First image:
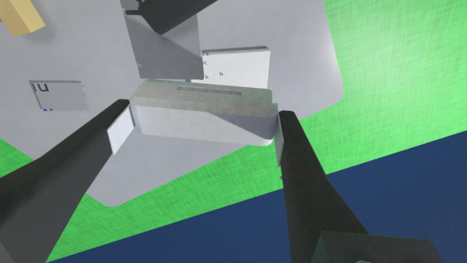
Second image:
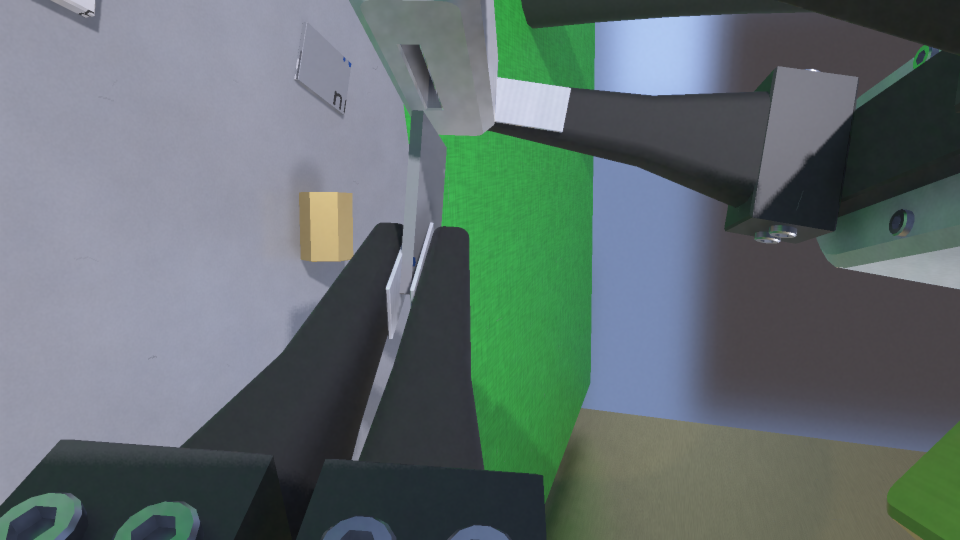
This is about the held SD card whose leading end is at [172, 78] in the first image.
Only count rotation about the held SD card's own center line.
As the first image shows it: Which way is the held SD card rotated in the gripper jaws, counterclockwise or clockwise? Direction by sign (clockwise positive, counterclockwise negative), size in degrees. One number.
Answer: -5
